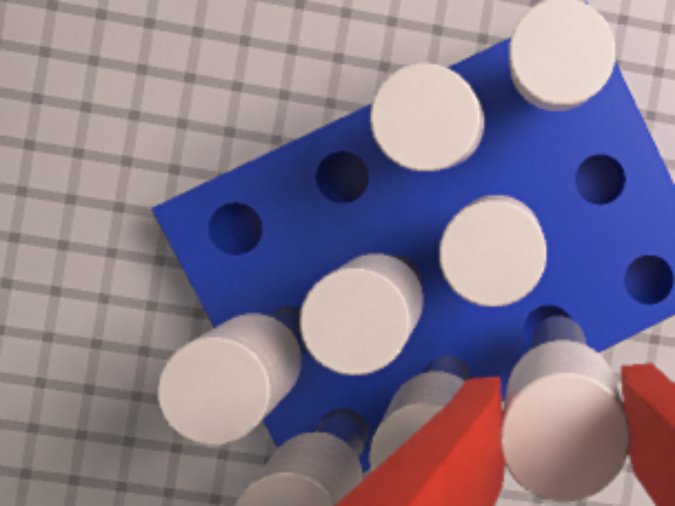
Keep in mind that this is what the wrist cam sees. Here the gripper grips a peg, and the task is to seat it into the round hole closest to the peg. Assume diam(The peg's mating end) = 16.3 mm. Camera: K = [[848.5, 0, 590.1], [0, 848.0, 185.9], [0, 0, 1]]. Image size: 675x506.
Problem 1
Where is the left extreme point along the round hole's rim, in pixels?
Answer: (523, 330)
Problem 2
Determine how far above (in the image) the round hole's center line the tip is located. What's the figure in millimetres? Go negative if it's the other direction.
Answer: 1
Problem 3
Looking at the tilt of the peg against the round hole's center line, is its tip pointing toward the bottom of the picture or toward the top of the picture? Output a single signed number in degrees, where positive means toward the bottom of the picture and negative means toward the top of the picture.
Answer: 0
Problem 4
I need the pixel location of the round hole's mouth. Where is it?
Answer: (548, 330)
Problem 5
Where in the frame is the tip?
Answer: (557, 343)
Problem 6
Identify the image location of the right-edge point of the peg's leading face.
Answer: (585, 342)
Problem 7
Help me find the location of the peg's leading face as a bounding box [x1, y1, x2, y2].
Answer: [530, 316, 585, 370]
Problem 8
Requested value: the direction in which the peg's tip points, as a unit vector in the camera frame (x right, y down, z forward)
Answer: [-0.06, -0.03, 1.00]
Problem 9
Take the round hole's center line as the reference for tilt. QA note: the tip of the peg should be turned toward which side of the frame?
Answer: Left
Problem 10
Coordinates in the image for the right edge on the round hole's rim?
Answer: (573, 329)
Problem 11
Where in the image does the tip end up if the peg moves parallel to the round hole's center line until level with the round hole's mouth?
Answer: (554, 327)
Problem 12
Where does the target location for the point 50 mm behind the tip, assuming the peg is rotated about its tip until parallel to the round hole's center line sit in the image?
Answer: (568, 389)
